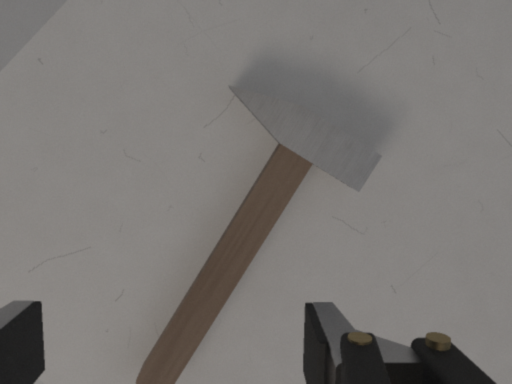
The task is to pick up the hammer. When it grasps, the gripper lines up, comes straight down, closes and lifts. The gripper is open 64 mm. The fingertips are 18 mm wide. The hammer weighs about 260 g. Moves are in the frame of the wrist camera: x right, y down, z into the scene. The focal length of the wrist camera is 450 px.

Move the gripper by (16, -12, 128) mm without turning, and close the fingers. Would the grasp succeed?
Yes

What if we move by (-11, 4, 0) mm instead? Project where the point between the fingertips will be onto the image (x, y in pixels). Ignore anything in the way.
(132, 351)

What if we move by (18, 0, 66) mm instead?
(250, 282)

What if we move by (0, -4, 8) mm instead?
(181, 309)
